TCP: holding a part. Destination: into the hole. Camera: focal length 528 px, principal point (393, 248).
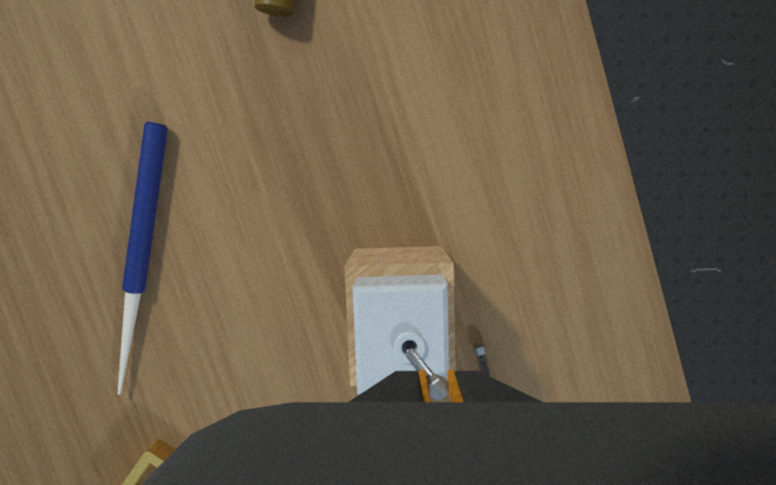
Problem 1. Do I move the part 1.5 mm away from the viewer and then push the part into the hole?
Not yet. Tilt the part's rear end 14° to the left and 4° toward the viewer, pivoting on its tip. Then make that move, and guide it straight in.

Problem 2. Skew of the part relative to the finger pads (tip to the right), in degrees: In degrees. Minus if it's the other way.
-14
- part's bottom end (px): (411, 353)
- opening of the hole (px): (409, 348)
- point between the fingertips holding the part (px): (436, 379)
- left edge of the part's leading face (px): (405, 355)
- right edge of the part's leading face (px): (416, 352)
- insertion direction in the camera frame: [0.00, -0.13, 0.99]
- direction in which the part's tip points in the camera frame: [-0.25, -0.17, 0.95]
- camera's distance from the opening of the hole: 14.6 cm
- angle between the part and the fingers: 15°
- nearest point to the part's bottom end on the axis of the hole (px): (410, 359)
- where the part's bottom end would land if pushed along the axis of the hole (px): (409, 342)
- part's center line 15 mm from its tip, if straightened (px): (413, 375)
